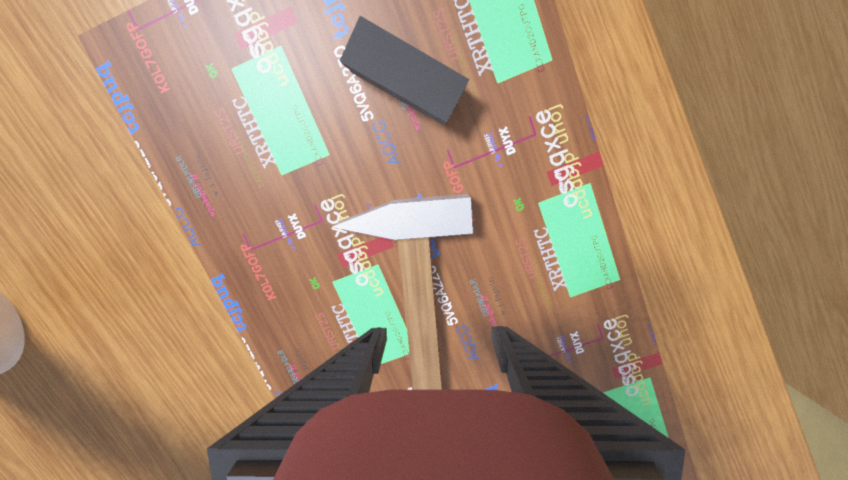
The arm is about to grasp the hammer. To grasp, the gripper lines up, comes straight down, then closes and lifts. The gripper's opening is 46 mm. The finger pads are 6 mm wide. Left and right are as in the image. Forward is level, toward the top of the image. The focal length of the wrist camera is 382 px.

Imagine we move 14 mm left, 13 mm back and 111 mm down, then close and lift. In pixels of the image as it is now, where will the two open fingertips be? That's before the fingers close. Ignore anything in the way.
(387, 280) and (450, 279)

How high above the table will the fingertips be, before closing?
7 mm

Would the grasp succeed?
Yes.

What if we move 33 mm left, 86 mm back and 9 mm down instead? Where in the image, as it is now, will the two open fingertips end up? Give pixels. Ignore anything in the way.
(330, 476) and (418, 477)

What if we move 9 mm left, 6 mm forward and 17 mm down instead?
(372, 305) and (467, 304)

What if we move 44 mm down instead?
(397, 296) and (479, 296)

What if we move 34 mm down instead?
(395, 304) and (482, 303)

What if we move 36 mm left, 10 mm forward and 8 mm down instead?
(312, 304) and (411, 303)

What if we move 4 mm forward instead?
(387, 325) and (491, 324)

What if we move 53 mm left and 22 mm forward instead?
(266, 286) and (370, 285)

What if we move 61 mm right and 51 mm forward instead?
(532, 221) and (647, 219)
